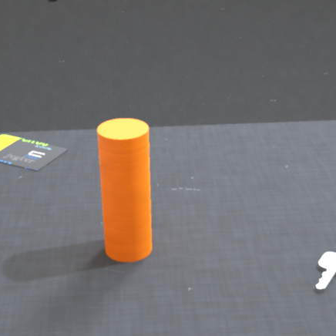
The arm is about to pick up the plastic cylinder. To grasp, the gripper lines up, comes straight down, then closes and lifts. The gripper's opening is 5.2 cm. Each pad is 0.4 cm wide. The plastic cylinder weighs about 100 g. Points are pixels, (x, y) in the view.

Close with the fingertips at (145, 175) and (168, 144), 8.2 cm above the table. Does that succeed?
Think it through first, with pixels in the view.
Way in: clear.
Between the pads: nothing. They close 0.4 cm to the side of it.
Answer: No
